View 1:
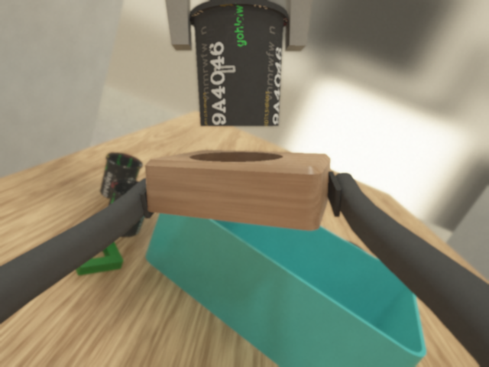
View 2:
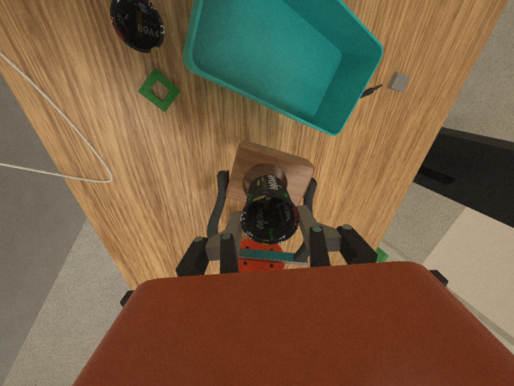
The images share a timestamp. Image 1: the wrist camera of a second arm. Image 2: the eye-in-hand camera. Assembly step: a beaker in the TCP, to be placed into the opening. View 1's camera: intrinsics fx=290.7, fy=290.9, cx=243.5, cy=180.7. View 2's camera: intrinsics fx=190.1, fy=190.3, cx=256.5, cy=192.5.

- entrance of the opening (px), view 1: [236, 156]
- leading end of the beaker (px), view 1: [239, 126]
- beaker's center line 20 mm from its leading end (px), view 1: [239, 74]
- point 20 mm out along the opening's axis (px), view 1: [235, 107]
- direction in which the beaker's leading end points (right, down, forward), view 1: [0.00, 0.98, 0.19]
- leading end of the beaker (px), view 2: [267, 193]
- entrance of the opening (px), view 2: [264, 185]
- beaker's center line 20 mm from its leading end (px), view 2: [268, 205]
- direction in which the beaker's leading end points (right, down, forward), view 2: [0.01, -0.43, 0.90]
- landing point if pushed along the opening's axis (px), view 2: [266, 187]
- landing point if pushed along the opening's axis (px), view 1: [239, 156]
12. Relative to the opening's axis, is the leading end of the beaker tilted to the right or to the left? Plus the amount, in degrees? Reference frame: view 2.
0°
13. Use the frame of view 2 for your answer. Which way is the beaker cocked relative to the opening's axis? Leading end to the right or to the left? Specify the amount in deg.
0°
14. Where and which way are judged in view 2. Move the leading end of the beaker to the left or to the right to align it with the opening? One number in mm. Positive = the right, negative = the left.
-1.4
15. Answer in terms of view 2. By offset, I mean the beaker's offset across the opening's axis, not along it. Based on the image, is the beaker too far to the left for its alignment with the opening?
No
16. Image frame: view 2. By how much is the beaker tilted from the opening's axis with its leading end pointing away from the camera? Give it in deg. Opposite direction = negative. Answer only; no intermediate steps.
0
